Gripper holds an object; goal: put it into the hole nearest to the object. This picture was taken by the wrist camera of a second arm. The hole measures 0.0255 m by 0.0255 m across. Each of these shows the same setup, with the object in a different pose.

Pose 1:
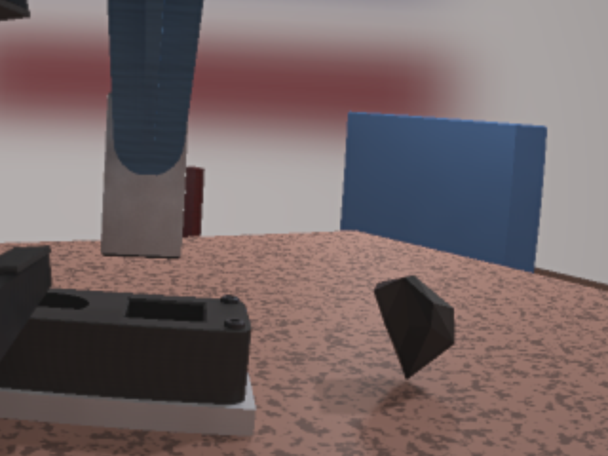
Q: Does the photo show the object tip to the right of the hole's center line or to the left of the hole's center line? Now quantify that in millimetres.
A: 10 mm left
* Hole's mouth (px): (165,309)

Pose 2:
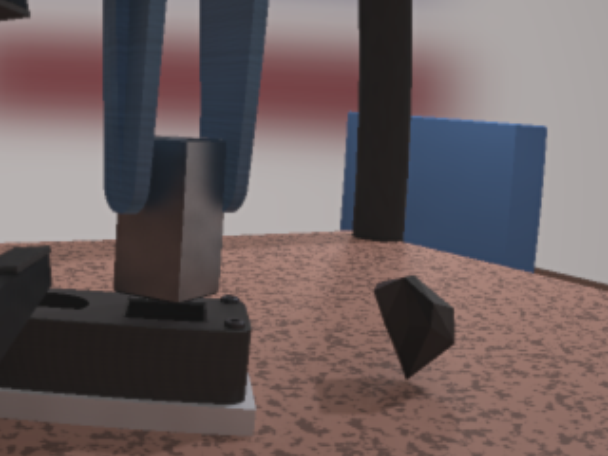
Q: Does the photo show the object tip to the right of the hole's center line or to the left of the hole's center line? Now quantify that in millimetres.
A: 0 mm
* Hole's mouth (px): (165,309)

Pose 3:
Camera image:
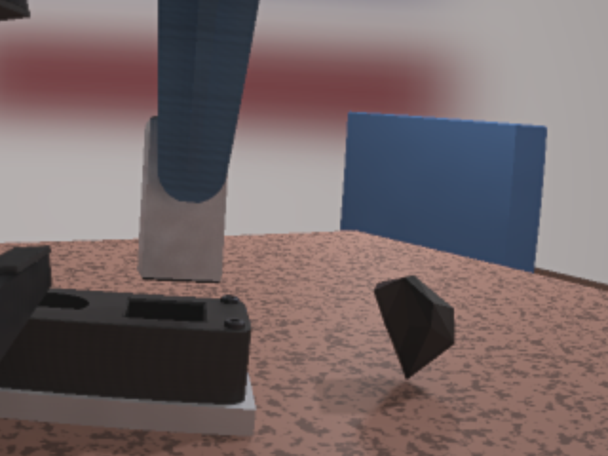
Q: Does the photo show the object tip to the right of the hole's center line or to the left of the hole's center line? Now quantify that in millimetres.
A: 3 mm right
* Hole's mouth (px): (165,309)

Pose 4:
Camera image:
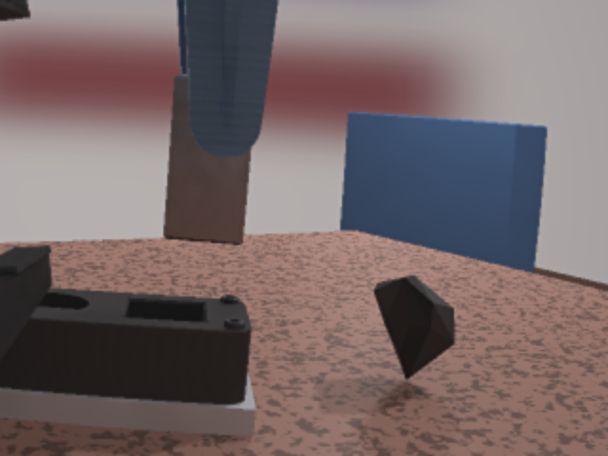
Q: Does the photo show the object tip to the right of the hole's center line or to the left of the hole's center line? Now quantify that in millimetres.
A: 11 mm right
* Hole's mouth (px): (165,309)

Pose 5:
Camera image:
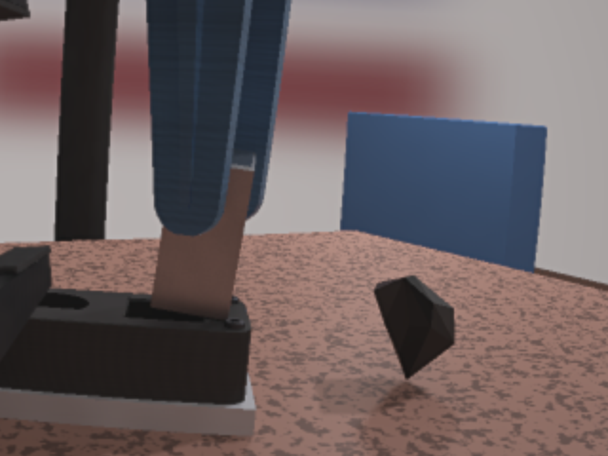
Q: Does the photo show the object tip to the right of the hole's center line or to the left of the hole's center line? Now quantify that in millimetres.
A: 9 mm right
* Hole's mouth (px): (165,309)

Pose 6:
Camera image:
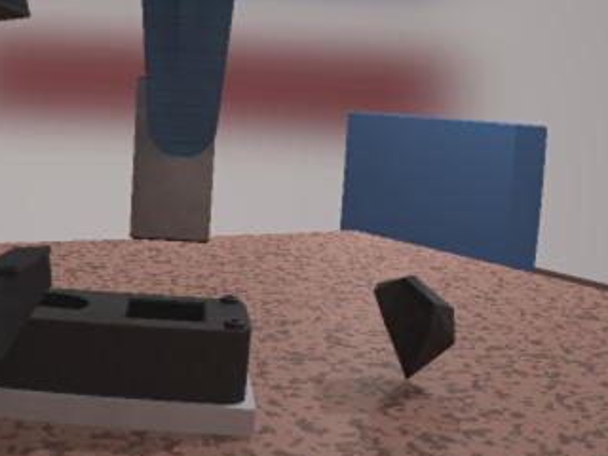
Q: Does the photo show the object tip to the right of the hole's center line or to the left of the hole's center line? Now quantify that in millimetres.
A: 0 mm
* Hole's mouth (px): (165,309)

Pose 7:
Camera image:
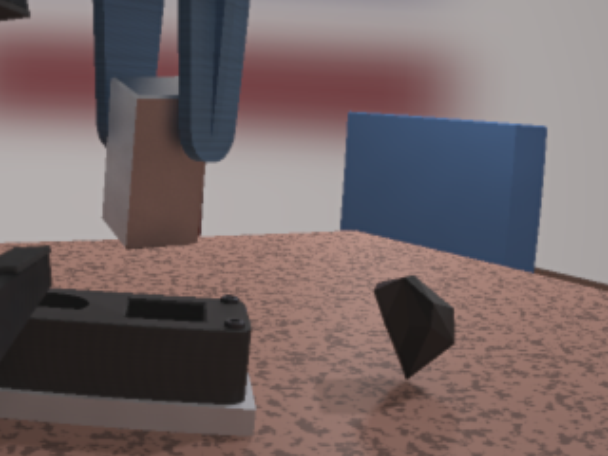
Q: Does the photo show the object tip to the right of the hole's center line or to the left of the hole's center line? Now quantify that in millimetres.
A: 7 mm left
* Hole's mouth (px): (165,309)

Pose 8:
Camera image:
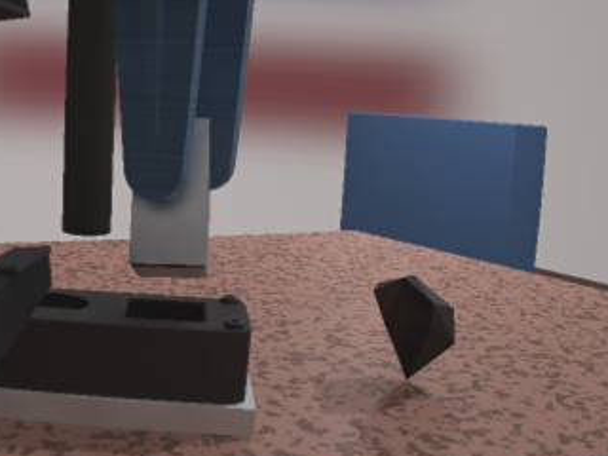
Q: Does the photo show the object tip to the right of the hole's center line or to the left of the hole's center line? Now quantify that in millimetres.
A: 1 mm right
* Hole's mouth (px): (165,309)
